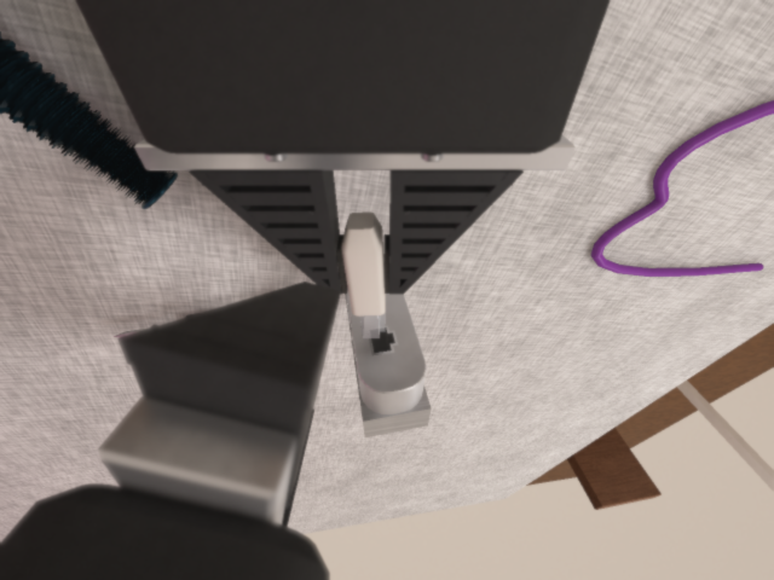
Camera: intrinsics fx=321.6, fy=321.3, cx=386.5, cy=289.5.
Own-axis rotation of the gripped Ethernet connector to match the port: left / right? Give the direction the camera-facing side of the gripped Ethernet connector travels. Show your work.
Across its tip, its midline runs from x=361, y=327 to x=382, y=327
Matched to the port, that would run from x=361, y=329 to x=382, y=325
So it's rolled about 11° left
=> Right
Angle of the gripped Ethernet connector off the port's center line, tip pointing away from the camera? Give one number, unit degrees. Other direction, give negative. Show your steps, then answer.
If it were straight, the gripped Ethernet connector would be seen about 39° from end-on
It's seen about 40° from end-on
Its tail end leans 40 - 39 = 1° away from the camera, so its tip points toward the camera
=> -1
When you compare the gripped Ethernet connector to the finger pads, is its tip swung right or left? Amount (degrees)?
Right, 2°
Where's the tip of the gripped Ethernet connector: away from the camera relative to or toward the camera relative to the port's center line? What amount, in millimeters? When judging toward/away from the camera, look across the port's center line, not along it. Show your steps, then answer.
Tip at x=371, y=327, port at x=380, y=340
Gap along the axis ≈ 6.6 mm
Pushed straight in, it lands at x=372, y=337
Its miss has a component of 2.9 px away from the camera
Scale that way ≈ 1.92 px/mm
Offset = 2.9 / 1.92 = 1.5 mm
=> Away, 1.5 mm
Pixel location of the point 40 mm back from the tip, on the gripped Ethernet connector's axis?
x=363, y=247
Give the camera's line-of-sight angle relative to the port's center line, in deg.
37°
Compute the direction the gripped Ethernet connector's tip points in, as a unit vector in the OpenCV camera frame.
[0.03, 0.72, 0.69]
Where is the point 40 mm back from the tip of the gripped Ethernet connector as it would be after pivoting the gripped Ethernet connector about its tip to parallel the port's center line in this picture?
x=367, y=247
